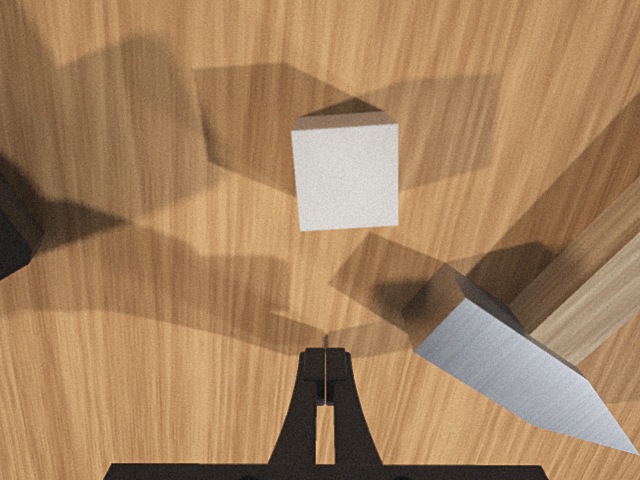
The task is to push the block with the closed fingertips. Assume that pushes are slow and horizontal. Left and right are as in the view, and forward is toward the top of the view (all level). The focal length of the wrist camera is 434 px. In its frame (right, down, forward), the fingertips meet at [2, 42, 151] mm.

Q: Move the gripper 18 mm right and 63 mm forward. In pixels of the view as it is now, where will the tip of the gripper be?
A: [386, 183]

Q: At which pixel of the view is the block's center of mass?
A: [344, 168]

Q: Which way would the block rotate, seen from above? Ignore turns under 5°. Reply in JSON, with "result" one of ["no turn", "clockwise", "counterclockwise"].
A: {"result": "counterclockwise"}

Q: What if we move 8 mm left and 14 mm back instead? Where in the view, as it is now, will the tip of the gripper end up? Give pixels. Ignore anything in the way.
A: [301, 392]

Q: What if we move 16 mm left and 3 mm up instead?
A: [278, 365]
